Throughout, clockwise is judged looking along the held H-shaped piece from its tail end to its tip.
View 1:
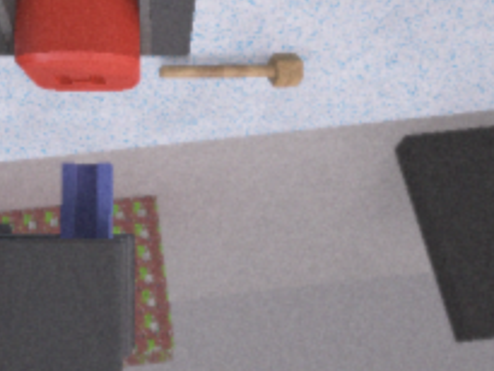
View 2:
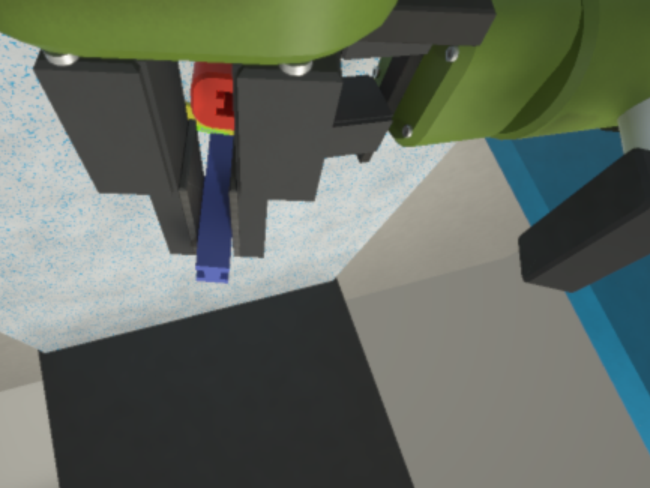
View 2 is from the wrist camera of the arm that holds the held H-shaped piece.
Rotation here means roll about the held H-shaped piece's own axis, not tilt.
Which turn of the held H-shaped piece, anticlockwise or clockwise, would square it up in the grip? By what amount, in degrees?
Anticlockwise, 6°
